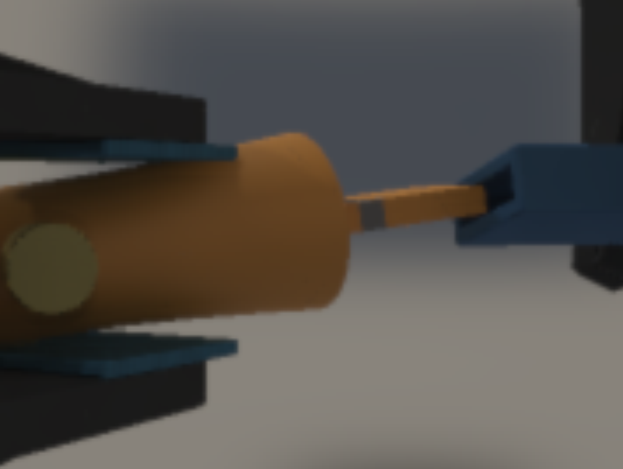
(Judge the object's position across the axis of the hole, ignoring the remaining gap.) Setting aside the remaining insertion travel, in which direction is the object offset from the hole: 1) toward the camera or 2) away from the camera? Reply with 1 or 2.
2
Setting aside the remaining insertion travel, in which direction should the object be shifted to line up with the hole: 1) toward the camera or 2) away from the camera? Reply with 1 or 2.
1
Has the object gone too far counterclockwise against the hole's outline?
No
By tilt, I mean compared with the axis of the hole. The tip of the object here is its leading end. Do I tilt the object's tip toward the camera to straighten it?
Yes.
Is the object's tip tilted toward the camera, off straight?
No.
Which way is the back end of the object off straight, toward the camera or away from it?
Toward the camera, by 6°.
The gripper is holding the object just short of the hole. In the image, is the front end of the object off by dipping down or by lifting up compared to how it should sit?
up
